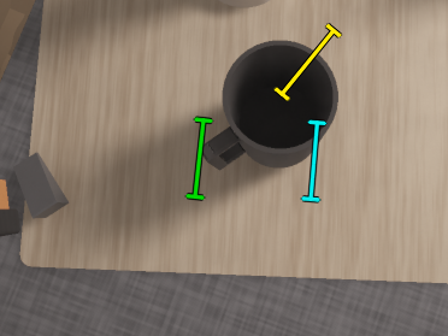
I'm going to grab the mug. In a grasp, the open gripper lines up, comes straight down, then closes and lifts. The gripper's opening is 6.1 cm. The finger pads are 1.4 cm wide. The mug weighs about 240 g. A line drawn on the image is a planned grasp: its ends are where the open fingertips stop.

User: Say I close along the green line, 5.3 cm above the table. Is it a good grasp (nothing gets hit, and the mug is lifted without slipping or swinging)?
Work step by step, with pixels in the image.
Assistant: Open fingertips: [195, 196] and [203, 120]
Way in: clear.
The fingers overlap it by 3.3 cm from their tips.
They meet a corner or a slope.
That's too steep for friction to hold.
Answer: No
